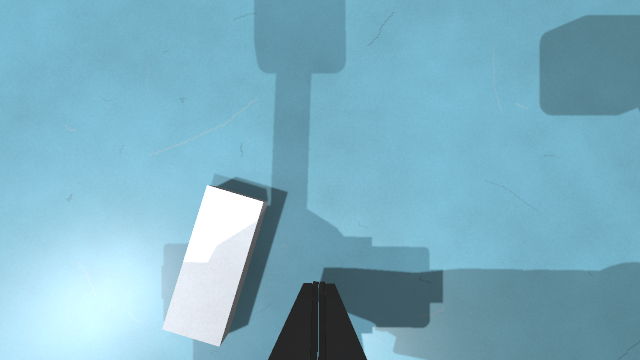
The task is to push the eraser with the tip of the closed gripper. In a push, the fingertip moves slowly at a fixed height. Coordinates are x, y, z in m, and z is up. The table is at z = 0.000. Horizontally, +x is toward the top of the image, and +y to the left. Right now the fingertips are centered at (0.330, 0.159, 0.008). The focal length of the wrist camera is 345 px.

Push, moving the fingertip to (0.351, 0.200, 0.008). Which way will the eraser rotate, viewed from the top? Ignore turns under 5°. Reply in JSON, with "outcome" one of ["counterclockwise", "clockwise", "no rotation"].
{"outcome": "counterclockwise"}

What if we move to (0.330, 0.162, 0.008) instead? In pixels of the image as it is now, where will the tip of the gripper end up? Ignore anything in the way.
(309, 294)

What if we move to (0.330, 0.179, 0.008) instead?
(269, 294)

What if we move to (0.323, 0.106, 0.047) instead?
(494, 355)
